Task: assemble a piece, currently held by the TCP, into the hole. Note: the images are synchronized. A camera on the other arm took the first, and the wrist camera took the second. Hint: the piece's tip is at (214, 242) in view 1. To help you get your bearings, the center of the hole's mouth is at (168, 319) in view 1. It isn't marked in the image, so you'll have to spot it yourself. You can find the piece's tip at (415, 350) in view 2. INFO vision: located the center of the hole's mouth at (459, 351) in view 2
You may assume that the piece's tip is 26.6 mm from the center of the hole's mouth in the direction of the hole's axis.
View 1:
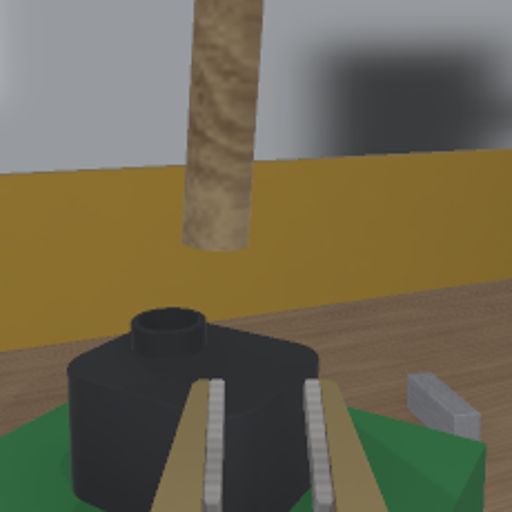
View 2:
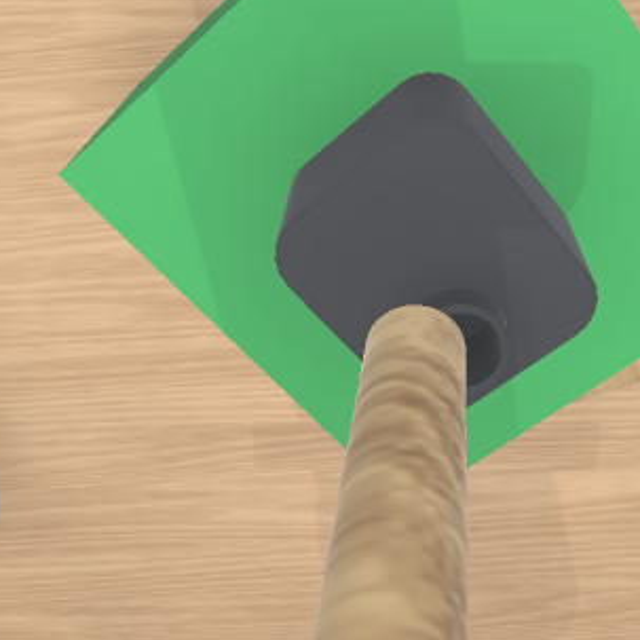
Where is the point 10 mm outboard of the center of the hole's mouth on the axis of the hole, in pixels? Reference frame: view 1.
(168, 287)

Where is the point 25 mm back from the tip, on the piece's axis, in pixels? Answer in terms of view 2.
(409, 421)

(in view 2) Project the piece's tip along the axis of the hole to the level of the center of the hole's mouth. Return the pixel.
(412, 287)

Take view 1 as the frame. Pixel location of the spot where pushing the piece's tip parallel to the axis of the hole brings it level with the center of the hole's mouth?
(215, 332)

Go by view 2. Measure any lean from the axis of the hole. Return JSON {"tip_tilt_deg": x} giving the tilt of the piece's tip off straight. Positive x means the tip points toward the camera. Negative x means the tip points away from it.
{"tip_tilt_deg": -2}

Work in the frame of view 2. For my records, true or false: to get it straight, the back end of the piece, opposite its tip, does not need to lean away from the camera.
False

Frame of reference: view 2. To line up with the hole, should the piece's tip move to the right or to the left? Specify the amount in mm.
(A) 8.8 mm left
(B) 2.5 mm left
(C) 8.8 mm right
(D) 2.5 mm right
C

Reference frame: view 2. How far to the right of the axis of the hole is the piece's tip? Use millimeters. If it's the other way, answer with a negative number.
-8.8

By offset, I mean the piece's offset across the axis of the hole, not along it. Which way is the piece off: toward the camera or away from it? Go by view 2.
Toward the camera, 16.7 mm.

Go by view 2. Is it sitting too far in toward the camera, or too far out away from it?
Too far in toward the camera

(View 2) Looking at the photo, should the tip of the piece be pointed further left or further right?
It should be pointed further left.

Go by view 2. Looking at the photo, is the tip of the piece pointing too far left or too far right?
It's pointing too far right.

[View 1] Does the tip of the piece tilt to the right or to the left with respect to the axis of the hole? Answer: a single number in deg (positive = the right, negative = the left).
-4

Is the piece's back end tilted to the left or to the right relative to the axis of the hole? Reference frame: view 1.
right
